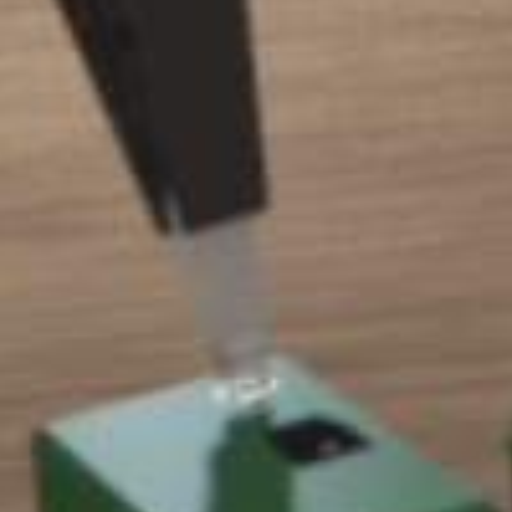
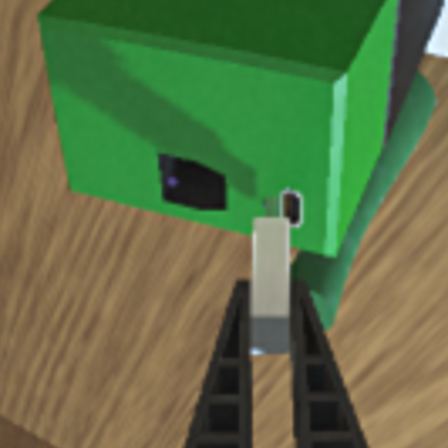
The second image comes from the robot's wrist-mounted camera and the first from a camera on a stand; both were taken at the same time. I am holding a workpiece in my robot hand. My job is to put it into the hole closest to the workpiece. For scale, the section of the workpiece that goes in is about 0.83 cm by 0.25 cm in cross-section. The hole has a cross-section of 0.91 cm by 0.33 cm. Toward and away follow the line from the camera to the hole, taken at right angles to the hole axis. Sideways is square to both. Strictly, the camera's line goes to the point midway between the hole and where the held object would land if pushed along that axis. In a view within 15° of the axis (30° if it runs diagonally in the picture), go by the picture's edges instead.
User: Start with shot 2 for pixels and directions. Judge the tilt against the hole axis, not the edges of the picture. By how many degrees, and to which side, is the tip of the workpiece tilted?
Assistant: 18° to the left

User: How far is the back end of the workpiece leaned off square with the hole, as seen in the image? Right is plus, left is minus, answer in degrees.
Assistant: 18°

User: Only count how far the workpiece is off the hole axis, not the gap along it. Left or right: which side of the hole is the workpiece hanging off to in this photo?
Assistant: left

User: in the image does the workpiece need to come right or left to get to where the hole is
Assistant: right

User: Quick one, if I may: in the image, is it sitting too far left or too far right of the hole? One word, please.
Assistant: left
